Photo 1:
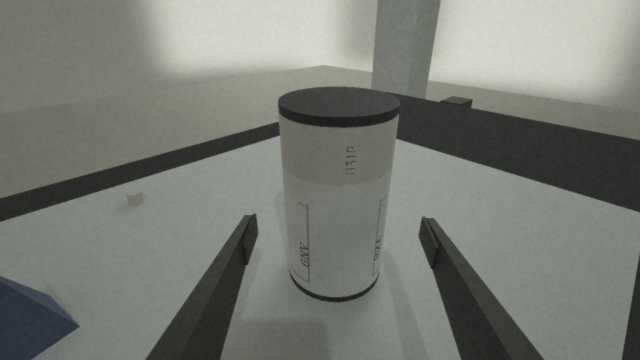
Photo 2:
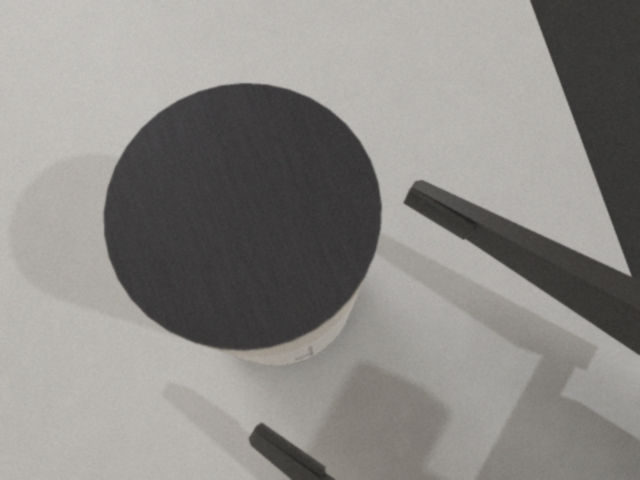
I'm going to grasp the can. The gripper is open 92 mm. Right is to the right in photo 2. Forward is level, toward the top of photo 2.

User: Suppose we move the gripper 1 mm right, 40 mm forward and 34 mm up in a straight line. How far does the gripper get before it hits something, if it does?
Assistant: About 27 mm
